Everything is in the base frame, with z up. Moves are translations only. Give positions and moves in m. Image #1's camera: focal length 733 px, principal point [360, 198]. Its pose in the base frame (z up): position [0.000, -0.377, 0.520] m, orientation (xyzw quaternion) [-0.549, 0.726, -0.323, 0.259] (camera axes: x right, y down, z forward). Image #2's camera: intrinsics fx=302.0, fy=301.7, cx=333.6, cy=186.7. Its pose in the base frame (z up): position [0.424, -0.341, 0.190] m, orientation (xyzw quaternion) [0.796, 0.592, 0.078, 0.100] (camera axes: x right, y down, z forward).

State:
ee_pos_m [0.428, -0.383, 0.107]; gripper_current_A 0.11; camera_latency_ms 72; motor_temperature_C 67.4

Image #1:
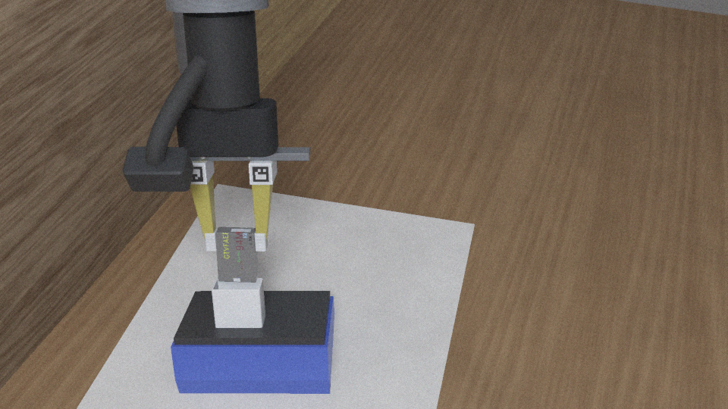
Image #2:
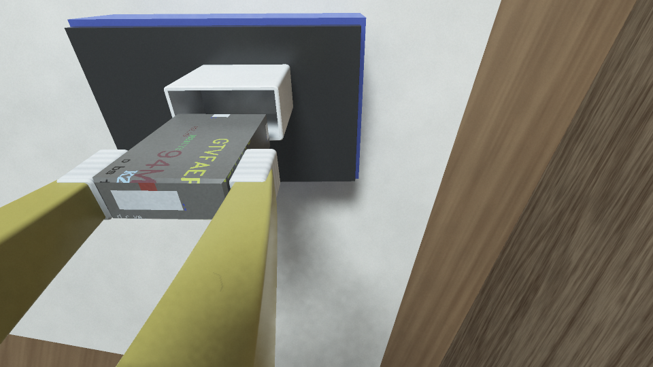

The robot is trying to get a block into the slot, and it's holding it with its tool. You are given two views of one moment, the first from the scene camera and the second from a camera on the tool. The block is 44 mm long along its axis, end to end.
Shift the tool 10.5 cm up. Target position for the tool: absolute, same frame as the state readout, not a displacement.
[0.428, -0.383, 0.212]
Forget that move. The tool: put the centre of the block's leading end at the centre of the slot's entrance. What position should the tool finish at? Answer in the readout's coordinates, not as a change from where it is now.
[0.423, -0.381, 0.106]
